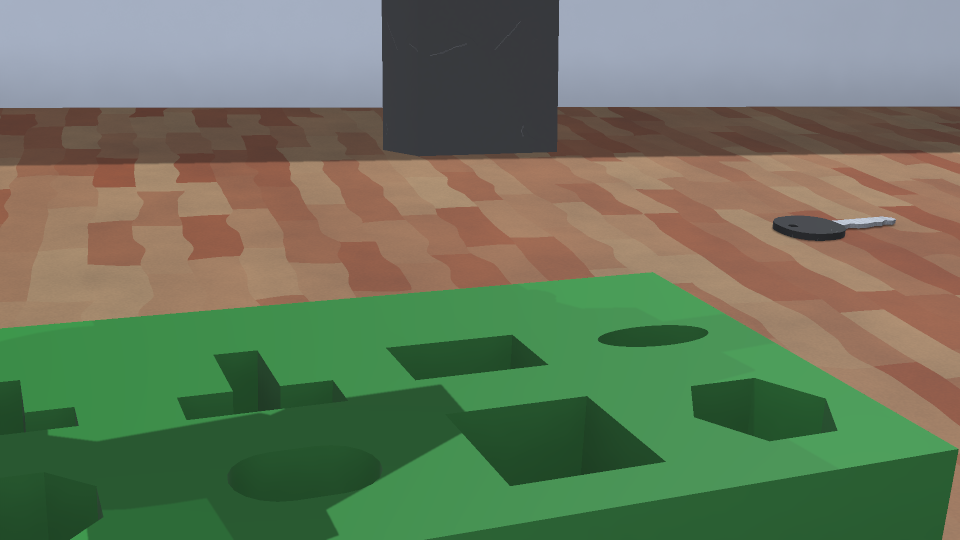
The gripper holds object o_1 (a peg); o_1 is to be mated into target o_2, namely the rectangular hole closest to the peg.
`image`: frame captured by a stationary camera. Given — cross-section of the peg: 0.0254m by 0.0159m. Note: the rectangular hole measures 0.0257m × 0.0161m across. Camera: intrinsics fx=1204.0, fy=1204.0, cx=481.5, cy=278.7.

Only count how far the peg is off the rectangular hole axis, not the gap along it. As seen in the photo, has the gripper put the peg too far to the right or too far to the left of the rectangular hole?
It has put it too far to the left.
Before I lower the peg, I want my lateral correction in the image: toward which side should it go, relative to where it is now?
The right.
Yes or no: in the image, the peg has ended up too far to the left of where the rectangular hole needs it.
Yes
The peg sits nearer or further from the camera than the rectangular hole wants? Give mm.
Nearer, 2.9 mm.
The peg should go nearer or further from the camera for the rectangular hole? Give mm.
Further, 2.9 mm.
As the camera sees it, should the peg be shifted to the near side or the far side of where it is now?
the far side
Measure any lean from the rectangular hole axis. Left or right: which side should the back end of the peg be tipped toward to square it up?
Right
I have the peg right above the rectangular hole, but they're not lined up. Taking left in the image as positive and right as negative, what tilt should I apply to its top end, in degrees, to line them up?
-3°
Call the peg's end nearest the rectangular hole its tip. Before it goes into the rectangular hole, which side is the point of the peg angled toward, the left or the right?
It's angled toward the right.
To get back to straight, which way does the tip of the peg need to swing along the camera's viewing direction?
Away from the camera
